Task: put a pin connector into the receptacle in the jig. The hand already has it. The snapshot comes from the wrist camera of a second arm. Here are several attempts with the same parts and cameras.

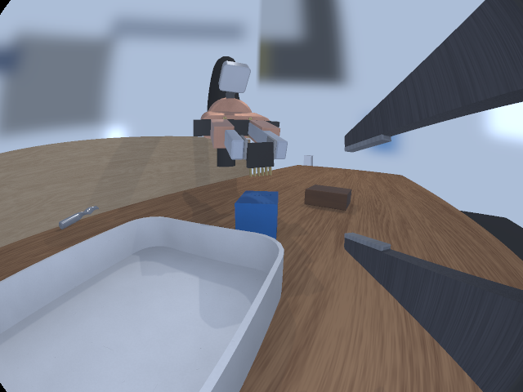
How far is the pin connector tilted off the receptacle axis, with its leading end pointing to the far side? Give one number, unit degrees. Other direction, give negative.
0
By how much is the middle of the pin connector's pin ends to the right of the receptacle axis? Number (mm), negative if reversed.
-0.3
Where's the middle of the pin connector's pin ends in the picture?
(260, 175)

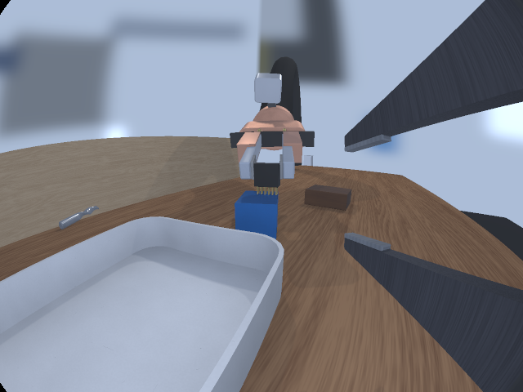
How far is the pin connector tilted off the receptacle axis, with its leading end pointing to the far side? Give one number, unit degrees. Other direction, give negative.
2
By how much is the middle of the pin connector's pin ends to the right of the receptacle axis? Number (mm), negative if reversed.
5.9
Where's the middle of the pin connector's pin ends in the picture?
(267, 194)

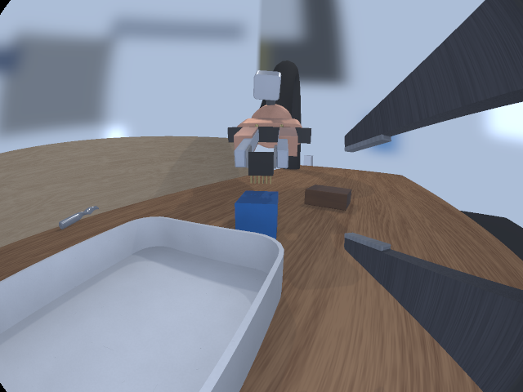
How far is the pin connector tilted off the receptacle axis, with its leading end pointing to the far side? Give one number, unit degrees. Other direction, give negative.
0
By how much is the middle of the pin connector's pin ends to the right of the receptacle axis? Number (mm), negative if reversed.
0.0
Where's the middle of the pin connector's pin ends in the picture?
(261, 183)

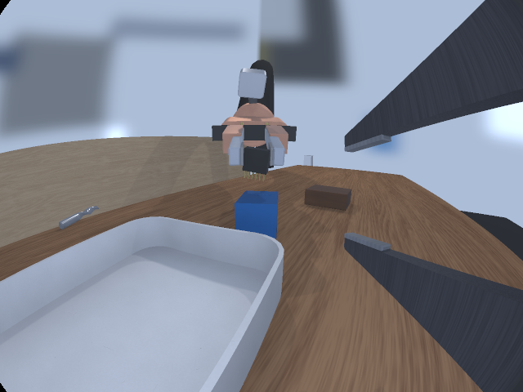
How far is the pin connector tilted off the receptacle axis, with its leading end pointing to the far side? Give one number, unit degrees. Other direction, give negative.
13
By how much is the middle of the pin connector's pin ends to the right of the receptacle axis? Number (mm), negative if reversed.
-6.0
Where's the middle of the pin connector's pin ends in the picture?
(254, 178)

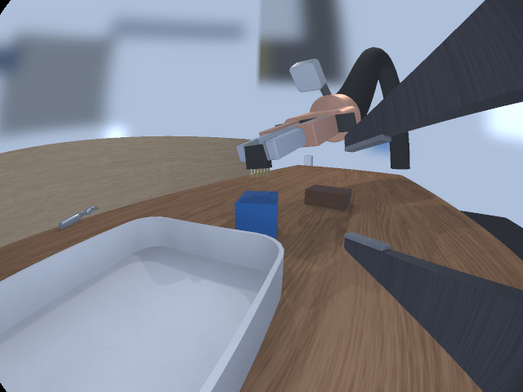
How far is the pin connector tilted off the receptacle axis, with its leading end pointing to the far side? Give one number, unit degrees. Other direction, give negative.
-2
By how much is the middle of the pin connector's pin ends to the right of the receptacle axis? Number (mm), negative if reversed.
-1.0
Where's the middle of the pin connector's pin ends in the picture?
(259, 176)

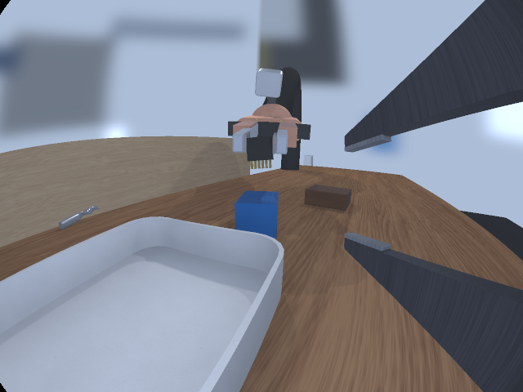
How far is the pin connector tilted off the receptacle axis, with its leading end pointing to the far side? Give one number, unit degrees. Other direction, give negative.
-4
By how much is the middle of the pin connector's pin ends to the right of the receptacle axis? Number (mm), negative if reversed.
-0.1
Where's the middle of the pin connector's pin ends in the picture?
(261, 168)

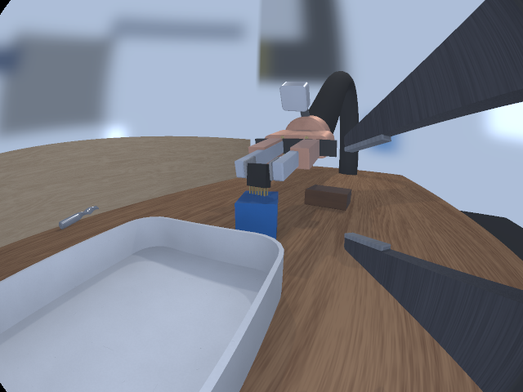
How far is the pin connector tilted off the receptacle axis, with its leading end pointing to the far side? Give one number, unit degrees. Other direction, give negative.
-3
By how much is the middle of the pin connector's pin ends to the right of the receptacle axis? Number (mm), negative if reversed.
-2.4
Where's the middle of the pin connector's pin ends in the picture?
(258, 194)

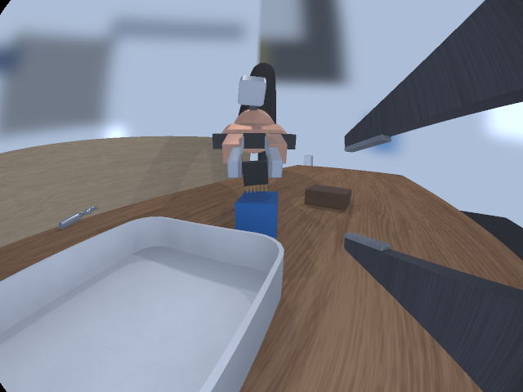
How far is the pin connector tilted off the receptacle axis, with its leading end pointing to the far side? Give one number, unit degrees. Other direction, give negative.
10
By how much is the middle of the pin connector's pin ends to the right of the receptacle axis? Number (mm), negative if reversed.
-3.9
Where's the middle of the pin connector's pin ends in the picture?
(256, 191)
